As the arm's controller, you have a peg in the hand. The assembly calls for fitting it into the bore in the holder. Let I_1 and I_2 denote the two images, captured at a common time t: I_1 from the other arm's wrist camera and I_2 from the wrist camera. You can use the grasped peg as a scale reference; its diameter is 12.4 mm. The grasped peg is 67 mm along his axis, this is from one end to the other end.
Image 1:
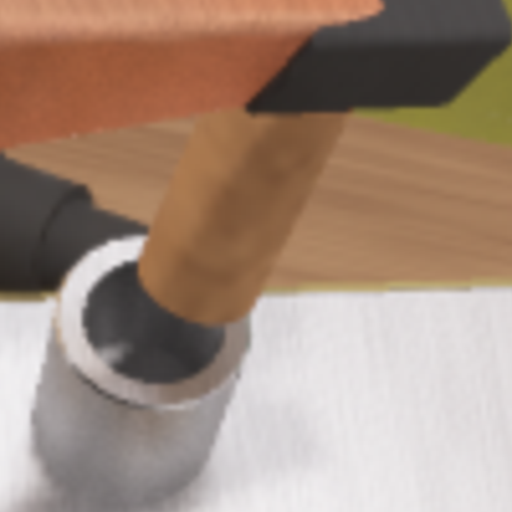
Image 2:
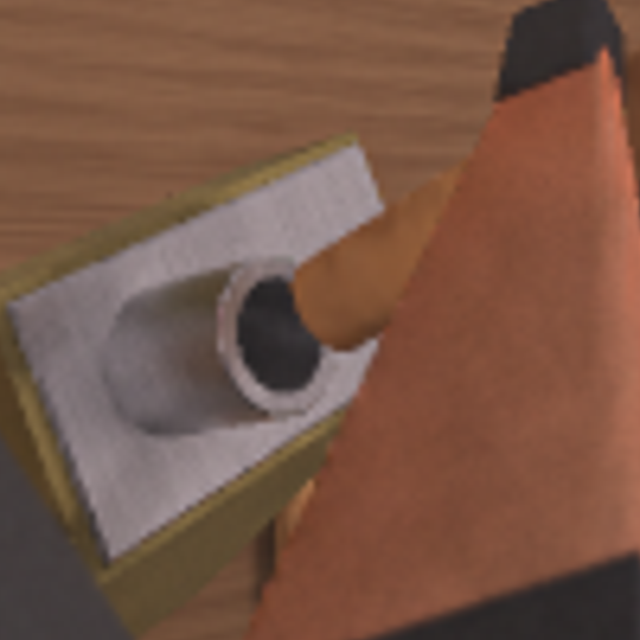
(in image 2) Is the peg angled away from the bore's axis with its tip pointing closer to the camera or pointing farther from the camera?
closer

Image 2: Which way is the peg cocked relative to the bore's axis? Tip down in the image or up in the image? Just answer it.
down

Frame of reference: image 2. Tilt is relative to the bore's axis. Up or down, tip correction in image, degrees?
Up 15.4°

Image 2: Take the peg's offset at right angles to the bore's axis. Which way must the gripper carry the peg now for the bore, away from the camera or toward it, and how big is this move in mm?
Toward the camera, 3.2 mm.
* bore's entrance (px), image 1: (154, 320)
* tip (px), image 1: (198, 277)
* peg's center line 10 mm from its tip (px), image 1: (232, 203)
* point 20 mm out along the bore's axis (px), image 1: (186, 211)
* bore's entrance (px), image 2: (281, 334)
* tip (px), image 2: (329, 305)
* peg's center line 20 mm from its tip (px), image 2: (452, 229)
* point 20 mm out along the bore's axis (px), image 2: (401, 307)
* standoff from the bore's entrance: 5.8 mm
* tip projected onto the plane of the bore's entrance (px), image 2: (296, 313)
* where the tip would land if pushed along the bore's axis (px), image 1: (188, 307)

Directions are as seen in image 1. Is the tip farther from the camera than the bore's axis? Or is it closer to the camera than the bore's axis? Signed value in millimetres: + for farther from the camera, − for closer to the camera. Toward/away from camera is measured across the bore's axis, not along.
2.6

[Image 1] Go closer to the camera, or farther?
Closer.
